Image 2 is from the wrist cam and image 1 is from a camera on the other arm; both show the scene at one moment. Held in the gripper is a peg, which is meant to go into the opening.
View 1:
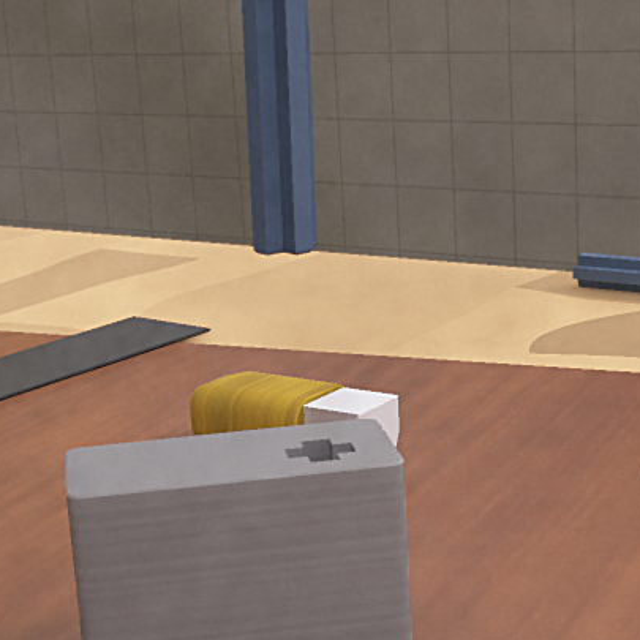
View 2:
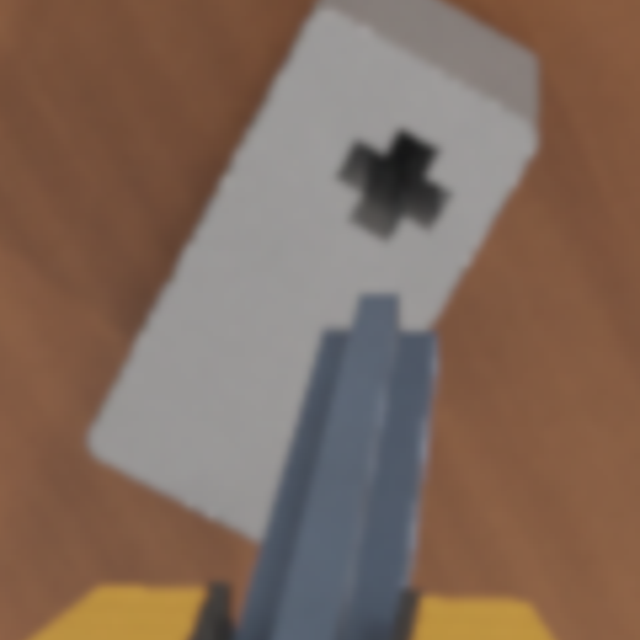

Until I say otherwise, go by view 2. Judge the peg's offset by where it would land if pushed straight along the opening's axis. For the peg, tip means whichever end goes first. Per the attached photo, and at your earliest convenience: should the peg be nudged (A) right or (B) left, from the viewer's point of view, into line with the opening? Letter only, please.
B

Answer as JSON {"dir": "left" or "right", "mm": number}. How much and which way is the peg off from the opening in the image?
{"dir": "right", "mm": 3}

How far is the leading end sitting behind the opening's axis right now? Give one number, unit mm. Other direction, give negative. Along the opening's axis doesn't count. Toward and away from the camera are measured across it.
5

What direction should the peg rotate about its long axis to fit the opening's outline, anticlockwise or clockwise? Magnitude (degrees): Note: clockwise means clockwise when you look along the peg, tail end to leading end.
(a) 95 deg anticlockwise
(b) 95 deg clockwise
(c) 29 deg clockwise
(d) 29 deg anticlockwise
c

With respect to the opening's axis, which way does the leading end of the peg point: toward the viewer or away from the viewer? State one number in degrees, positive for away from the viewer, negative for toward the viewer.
1
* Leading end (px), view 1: [285, 250]
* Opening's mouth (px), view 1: [320, 450]
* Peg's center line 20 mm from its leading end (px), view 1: [280, 132]
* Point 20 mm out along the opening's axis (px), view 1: [313, 342]
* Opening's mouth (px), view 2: [393, 185]
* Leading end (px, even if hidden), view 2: [380, 346]
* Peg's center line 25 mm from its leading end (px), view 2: [362, 437]
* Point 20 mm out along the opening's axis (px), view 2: [380, 237]
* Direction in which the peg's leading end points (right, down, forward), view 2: [0.02, -0.39, 0.92]
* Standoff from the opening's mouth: 38 mm
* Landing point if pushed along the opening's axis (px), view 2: [405, 235]
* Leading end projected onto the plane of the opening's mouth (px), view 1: [299, 459]

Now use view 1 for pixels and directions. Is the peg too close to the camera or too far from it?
Too close

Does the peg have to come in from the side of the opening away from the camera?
No

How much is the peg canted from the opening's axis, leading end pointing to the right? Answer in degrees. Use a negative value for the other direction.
-1
